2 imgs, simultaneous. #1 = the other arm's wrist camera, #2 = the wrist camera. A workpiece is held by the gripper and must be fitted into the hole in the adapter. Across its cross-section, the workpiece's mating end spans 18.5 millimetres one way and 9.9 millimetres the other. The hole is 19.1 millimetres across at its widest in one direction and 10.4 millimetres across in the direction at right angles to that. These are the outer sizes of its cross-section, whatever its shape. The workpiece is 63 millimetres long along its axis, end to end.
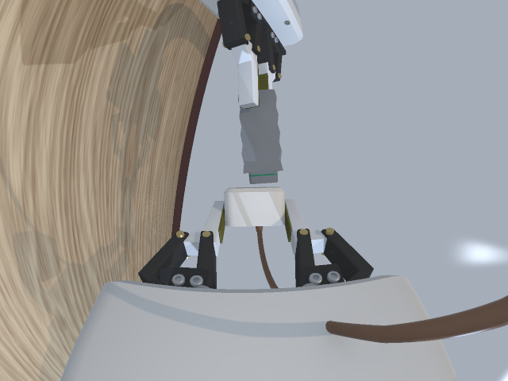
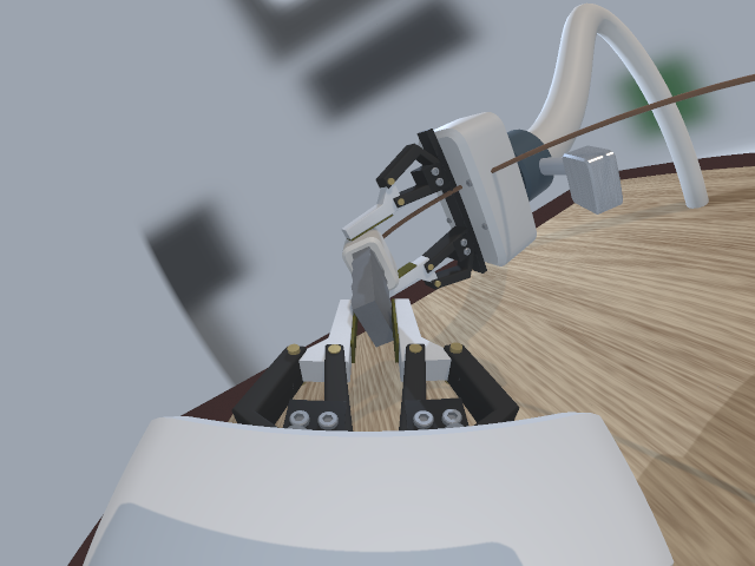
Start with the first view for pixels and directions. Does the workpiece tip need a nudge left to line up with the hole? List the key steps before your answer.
Tip at (263,183), hole at (258,187)
Gap along the axis ≈ 3.0 mm
Pushed straight in, it lands at (263,187)
Its miss has a component of 5.2 px right
Scale that way ≈ 1.51 px/mm
Offset = 5.2 / 1.51 = 3.4 mm
Answer: Yes
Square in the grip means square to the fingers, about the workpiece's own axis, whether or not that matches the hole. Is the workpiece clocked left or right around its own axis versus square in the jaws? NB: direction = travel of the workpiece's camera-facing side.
Right
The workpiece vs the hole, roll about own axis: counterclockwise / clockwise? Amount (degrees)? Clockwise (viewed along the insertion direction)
Clockwise, 1 degree
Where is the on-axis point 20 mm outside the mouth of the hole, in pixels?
(258,157)
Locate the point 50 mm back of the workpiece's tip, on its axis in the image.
(258,109)
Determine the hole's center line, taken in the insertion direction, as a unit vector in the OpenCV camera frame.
[0.02, 1.00, 0.04]
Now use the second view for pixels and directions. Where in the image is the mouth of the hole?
(372,265)
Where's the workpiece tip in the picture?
(369,262)
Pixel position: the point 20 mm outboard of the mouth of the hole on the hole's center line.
(371,279)
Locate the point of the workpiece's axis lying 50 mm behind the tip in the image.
(373,309)
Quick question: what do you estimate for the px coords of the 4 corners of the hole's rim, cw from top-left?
(357,255), (373,248), (386,274), (371,280)
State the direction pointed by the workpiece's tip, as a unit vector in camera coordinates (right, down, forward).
[-0.06, -0.49, 0.87]
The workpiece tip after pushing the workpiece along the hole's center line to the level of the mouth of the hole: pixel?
(369,260)
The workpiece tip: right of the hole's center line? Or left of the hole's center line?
Left
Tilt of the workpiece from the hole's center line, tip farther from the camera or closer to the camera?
Closer
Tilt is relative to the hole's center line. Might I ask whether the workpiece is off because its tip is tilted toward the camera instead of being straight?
Yes
